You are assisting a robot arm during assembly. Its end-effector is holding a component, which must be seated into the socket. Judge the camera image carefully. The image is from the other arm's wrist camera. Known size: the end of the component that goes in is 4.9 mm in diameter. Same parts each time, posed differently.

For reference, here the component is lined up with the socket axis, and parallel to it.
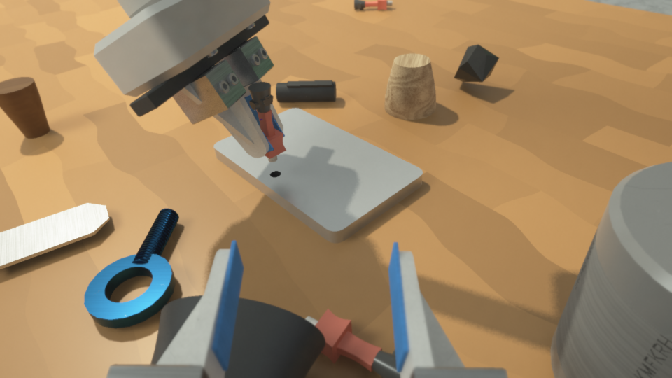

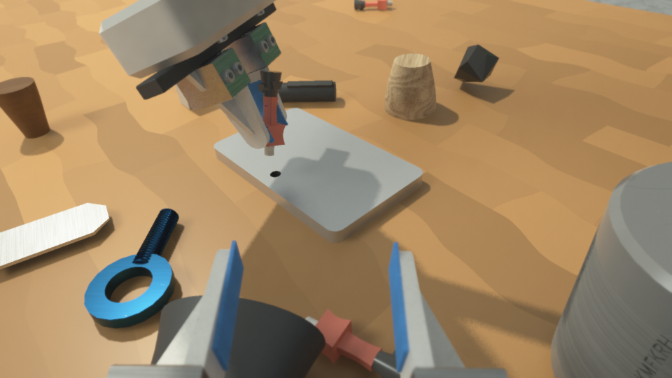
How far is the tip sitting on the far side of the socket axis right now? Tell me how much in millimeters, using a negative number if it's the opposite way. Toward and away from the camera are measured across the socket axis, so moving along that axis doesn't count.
-3.5
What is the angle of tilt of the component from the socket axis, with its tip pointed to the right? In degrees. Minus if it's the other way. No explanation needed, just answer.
-11
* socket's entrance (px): (275, 174)
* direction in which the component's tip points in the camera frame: [-0.07, 0.95, 0.30]
